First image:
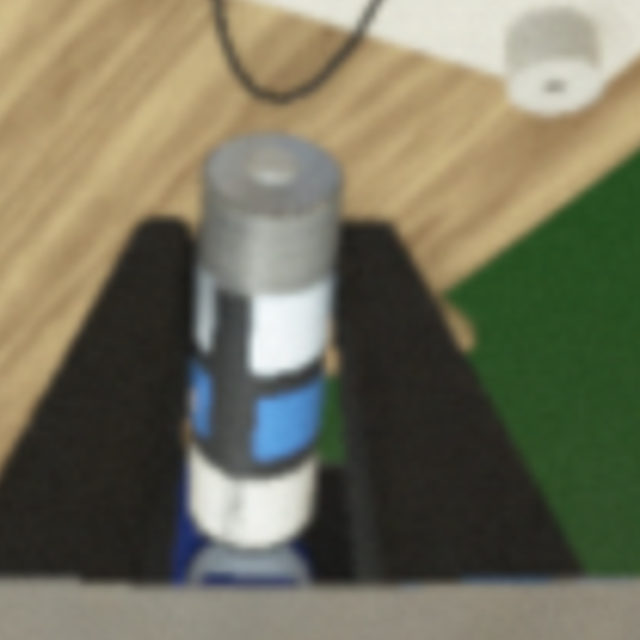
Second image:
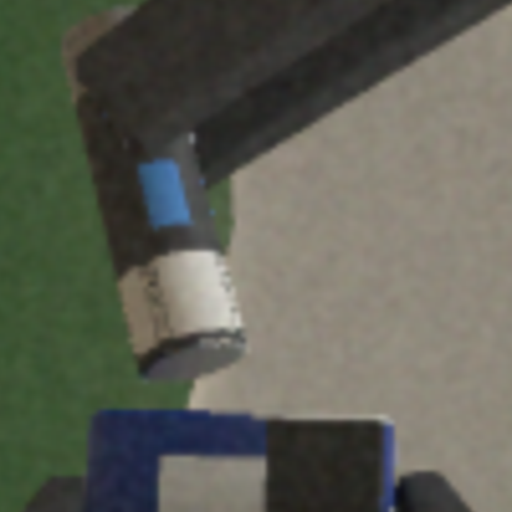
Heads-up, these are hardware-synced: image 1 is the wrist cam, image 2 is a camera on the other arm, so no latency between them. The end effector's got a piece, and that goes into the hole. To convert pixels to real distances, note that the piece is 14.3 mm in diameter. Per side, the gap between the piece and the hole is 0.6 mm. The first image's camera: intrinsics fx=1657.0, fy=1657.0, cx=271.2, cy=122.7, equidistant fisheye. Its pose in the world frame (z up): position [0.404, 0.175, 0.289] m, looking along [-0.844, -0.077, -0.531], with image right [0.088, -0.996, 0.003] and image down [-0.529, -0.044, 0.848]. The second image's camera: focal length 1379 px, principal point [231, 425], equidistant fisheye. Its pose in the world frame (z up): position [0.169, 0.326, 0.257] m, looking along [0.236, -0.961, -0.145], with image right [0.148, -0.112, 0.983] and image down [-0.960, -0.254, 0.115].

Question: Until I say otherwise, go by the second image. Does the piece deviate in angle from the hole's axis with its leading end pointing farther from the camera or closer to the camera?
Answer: closer

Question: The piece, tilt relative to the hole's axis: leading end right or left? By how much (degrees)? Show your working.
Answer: Leading end at [194, 363]
50 mm back along its center line: [110, 35]
If it were straight, that would be at [213, 10]
The difference has a component of 103.1 px left
At about 7.19 px/mm, that's 103.1 / 7.19 = 14.3 mm
Its rear end leans asin(14.3 / 50) = 17° that way, so its leading end points right
Final answer: right, 17 degrees
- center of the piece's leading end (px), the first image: [250, 508]
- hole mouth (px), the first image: [248, 574]
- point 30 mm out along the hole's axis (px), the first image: [247, 469]
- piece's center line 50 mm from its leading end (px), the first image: [272, 171]
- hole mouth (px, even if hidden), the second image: [231, 429]
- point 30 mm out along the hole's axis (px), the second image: [241, 202]
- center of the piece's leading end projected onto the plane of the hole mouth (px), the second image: [191, 428]
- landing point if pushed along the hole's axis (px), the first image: [250, 536]
